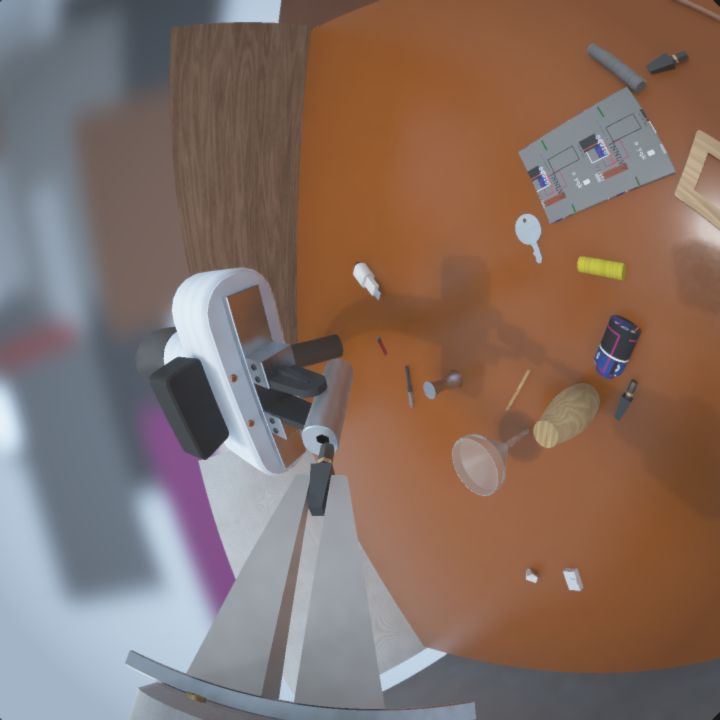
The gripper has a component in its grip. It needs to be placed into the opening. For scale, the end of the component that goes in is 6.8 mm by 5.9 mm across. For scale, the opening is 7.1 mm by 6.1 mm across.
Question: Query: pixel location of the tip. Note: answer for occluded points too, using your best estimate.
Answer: (327, 447)
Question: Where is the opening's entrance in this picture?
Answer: (322, 439)
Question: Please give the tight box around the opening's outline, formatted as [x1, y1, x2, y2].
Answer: [316, 434, 329, 444]
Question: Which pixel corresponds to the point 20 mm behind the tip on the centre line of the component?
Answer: (322, 479)
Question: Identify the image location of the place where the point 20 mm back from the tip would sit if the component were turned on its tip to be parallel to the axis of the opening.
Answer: (319, 481)
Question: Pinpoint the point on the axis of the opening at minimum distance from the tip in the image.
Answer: (321, 445)
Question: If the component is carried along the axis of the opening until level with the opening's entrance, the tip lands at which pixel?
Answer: (329, 441)
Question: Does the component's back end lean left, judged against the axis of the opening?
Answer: No
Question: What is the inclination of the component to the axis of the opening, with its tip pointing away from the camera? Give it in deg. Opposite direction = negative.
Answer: 4
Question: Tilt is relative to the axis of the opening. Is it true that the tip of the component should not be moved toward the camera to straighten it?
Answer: No
